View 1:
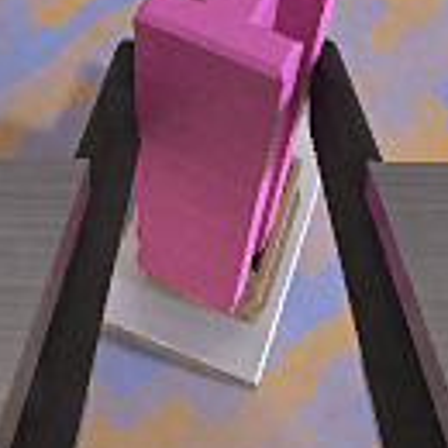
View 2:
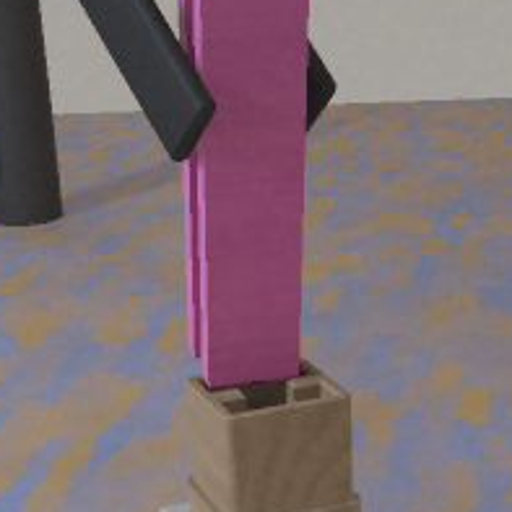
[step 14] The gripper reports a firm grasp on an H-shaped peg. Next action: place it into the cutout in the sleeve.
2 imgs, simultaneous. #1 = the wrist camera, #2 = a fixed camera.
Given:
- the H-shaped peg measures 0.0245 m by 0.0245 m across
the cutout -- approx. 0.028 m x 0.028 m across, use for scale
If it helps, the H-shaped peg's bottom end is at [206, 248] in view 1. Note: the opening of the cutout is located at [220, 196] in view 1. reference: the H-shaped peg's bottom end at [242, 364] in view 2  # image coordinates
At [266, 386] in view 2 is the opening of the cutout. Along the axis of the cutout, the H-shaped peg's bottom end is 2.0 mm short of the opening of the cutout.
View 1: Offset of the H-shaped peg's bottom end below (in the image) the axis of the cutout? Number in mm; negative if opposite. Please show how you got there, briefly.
Leading end at [206, 248], cutout at [220, 196]
Gap along the axis ≈ 2.0 mm
Pushed straight in, it lands at [206, 250]
Its miss has a component of 53.9 px toward the bottom of the picture
Scale that way ≈ 3.96 px/mm
Offset = 53.9 / 3.96 = 13.6 mm
Final answer: 13.6

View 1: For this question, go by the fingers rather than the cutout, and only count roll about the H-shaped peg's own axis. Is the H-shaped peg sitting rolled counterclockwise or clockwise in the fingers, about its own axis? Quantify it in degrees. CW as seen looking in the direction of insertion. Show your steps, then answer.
Across its leading end, its midline runs from [167, 228] to [247, 269]
Square in the fingers, that would run from [162, 246] to [251, 250]
So it's rolled about 25° clockwise
Final answer: clockwise, 25°

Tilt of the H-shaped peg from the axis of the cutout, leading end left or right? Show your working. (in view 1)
Leading end at [206, 248]
50 mm back along its center line: [219, 153]
If it were straight, that would be at [206, 188]
The difference has a component of 14.1 px right
At about 4.99 px/mm, that's 14.1 / 4.99 = 2.8 mm
Its upper end leans asin(2.8 / 50) = 3° that way, so its leading end points left
Final answer: left

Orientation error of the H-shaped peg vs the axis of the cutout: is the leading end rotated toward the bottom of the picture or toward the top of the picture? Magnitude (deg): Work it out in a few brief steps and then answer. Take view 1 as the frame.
Leading end at [206, 248]
50 mm back along its center line: [219, 153]
If it were straight, that would be at [206, 188]
The difference has a component of 35.4 px toward the top of the picture
At about 4.86 px/mm, that's 35.4 / 4.86 = 7.3 mm
Its upper end leans asin(7.3 / 50) = 8° that way, so its leading end points toward the bottom of the picture
Final answer: down, 8°

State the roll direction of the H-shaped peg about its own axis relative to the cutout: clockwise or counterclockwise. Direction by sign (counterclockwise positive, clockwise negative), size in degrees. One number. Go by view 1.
-6

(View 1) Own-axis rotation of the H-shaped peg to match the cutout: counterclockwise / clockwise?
counterclockwise
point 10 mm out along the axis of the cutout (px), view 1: [221, 184]
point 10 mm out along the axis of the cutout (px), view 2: [264, 349]
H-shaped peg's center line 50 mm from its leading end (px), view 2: [242, 183]
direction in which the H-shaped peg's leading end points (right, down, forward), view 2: [0.02, 0.80, 0.60]
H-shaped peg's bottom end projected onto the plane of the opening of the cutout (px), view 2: [243, 371]
